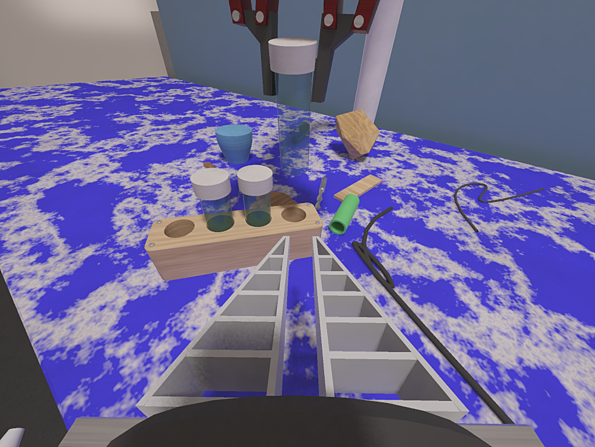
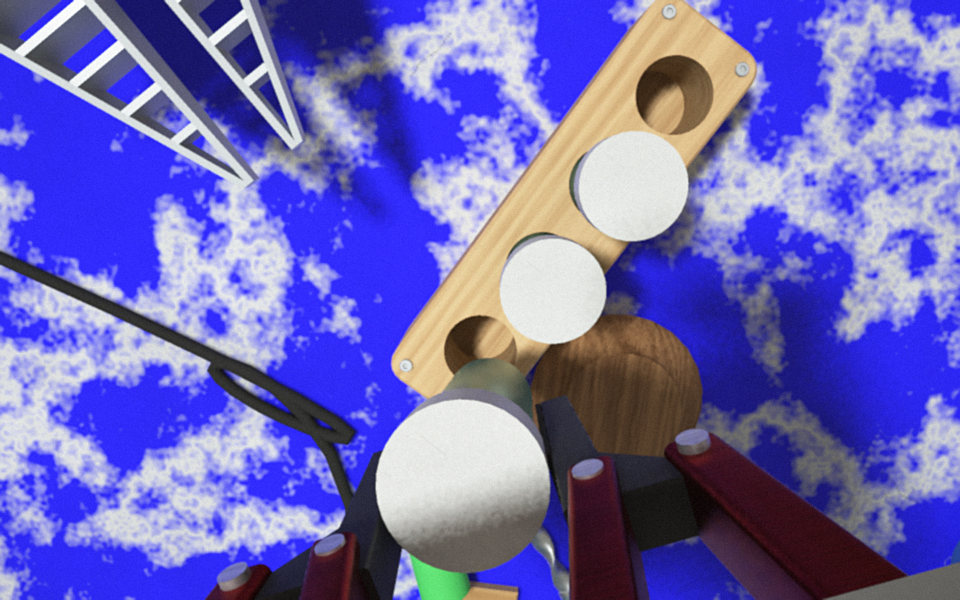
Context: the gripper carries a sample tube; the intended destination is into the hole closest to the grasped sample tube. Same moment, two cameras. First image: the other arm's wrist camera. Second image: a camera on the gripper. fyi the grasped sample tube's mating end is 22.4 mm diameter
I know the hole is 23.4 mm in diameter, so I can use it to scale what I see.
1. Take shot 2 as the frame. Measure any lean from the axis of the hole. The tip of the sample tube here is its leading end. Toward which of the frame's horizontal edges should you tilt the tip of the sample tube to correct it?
Toward the top edge
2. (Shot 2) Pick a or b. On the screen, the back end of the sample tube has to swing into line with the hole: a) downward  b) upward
a
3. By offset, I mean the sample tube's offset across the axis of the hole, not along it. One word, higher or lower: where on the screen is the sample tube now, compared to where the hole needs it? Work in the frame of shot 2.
lower
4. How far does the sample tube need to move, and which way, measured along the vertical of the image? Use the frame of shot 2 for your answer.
2.6 mm toward the top
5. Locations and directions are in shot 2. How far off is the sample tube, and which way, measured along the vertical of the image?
2.6 mm toward the bottom
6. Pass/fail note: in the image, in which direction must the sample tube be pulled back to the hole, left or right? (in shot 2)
Left
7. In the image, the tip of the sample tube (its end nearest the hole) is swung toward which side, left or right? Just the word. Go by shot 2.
right
